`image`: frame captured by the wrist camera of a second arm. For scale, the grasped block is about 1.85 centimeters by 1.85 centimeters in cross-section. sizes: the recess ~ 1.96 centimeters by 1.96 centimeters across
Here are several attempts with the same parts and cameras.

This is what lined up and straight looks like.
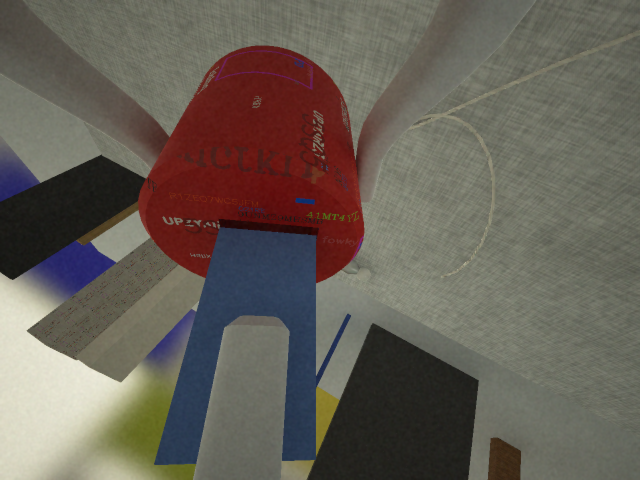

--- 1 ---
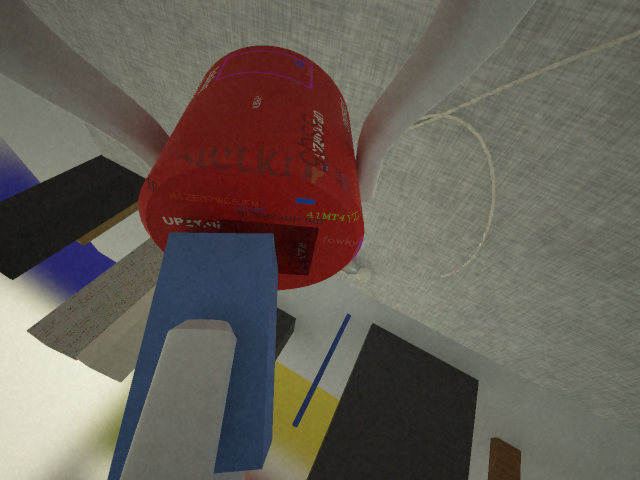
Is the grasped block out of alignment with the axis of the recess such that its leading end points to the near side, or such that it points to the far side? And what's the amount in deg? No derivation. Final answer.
Near side, 8.1 degrees
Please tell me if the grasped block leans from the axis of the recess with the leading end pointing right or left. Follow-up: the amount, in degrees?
Left, 4.3 degrees
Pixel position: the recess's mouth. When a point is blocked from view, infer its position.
(270,251)
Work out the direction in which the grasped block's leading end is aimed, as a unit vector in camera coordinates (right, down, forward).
[-0.05, -0.89, 0.45]

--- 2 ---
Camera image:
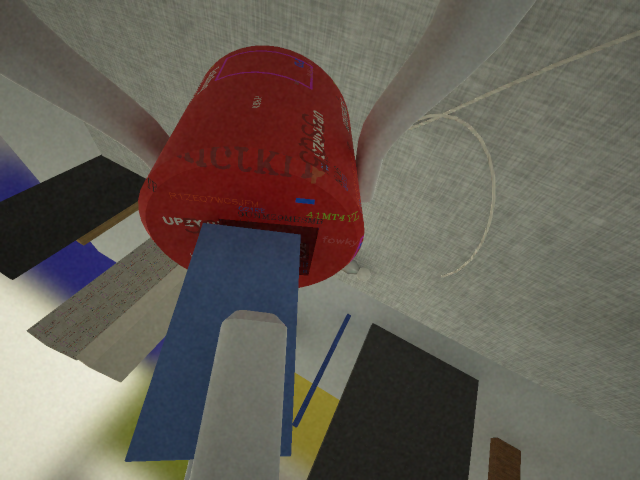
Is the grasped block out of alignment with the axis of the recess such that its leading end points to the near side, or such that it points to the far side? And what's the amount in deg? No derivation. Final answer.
Far side, 0.2 degrees
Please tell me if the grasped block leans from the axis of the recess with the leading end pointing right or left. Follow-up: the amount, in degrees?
Left, 0.1 degrees
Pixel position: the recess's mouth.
(270,251)
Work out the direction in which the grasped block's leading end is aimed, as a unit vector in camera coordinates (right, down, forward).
[-0.02, -0.81, 0.59]

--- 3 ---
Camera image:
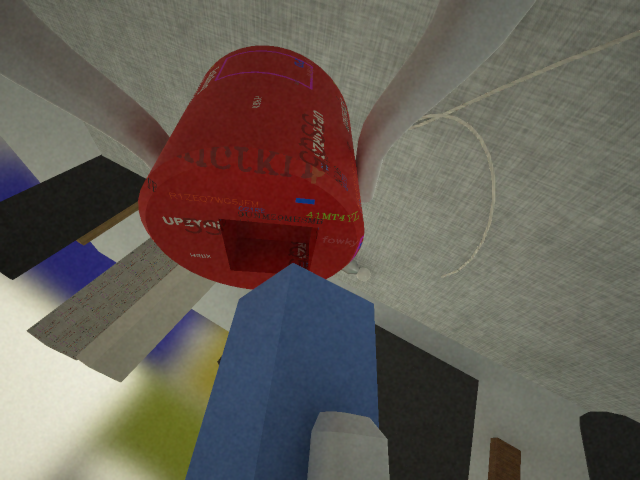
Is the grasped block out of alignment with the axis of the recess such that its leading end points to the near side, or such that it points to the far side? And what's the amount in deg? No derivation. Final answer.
Far side, 0.8 degrees
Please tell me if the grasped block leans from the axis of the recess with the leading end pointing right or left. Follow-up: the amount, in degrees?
Right, 5.6 degrees
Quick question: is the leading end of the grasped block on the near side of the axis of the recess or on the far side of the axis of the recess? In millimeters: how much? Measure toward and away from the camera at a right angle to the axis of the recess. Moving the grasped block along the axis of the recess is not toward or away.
Near side, 3.3 mm
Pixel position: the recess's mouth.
(270,251)
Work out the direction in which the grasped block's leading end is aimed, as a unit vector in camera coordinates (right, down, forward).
[0.08, -0.79, 0.61]

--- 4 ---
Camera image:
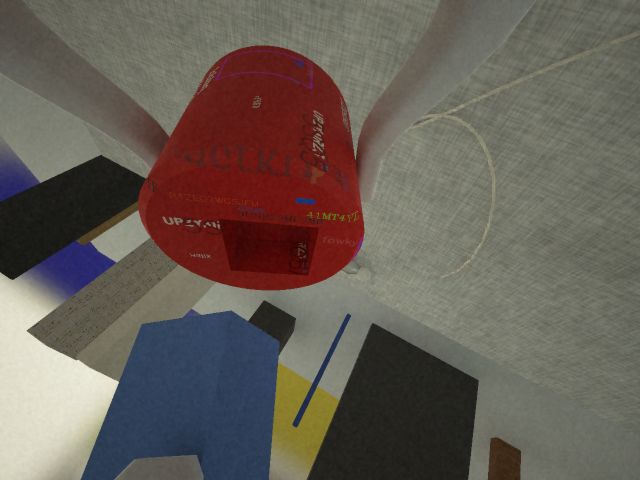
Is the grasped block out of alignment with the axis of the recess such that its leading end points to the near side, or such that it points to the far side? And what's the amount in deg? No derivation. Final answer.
0.0 degrees
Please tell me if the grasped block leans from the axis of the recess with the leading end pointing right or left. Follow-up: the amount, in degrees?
0.0 degrees
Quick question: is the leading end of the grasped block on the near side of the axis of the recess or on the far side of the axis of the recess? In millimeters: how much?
Far side, 6.3 mm
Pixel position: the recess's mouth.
(270,251)
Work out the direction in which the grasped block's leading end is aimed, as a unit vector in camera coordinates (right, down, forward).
[-0.02, -0.81, 0.59]

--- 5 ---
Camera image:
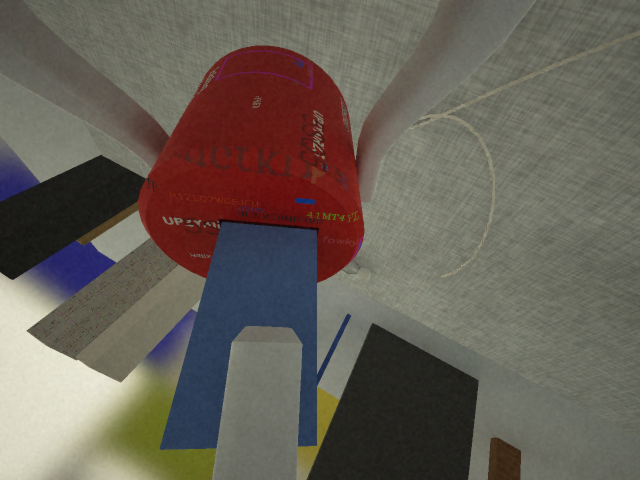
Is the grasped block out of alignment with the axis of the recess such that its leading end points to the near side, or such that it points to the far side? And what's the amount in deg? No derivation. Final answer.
0.0 degrees
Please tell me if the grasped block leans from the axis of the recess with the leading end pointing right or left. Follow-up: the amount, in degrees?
0.0 degrees
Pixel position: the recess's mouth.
(270,251)
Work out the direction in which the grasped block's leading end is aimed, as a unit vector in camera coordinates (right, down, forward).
[-0.02, -0.81, 0.59]

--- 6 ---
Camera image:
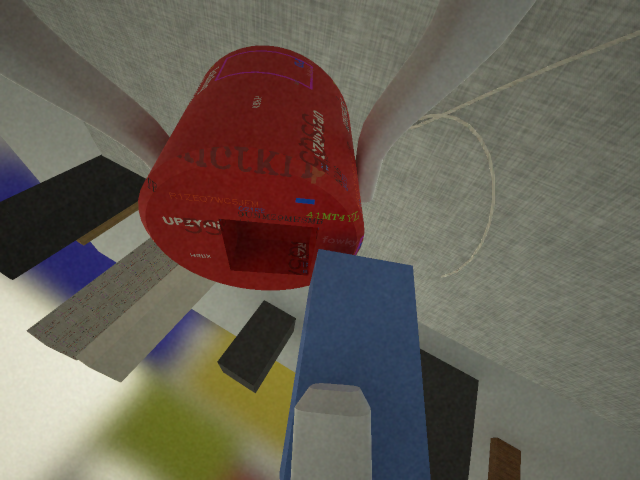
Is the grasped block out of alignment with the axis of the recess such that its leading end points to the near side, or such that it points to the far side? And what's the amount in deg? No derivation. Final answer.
Near side, 2.2 degrees
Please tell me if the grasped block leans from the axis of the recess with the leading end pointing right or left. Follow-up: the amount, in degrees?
Right, 7.4 degrees
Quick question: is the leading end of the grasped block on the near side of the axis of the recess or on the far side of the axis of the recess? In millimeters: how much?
Far side, 1.2 mm
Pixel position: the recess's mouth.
(270,251)
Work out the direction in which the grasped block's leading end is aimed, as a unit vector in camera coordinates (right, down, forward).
[0.11, -0.82, 0.56]

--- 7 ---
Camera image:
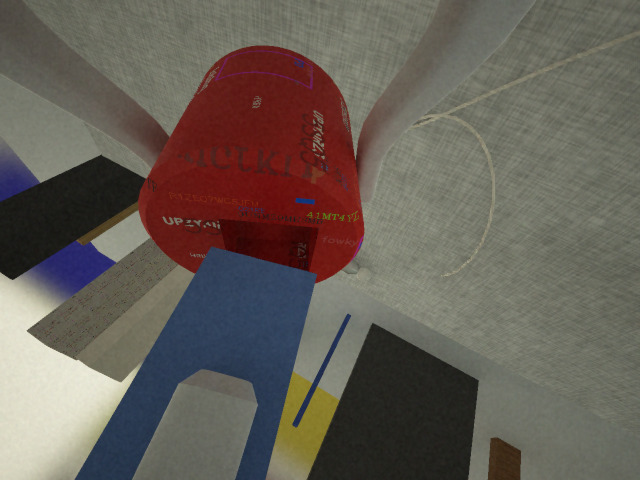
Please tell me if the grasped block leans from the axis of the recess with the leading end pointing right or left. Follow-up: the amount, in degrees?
Right, 12.4 degrees
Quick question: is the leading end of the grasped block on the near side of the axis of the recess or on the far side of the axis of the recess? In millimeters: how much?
Near side, 2.4 mm
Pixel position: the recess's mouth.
(270,251)
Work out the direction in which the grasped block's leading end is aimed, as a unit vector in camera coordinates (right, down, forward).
[0.19, -0.77, 0.61]
